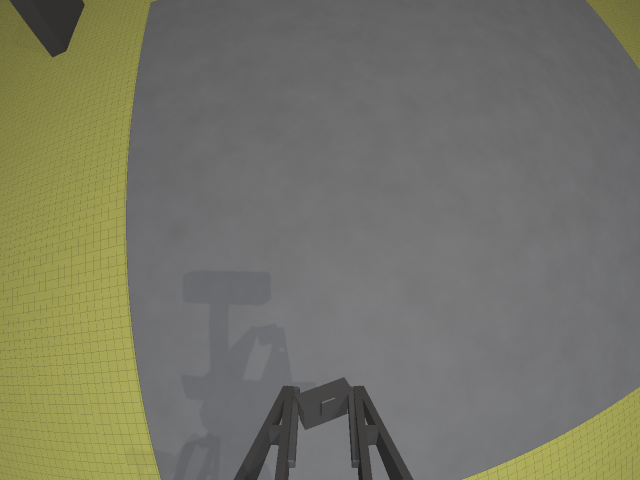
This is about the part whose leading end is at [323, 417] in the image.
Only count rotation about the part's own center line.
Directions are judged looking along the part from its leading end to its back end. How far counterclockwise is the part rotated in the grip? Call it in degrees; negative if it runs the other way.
-25.2

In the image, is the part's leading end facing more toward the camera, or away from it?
Away
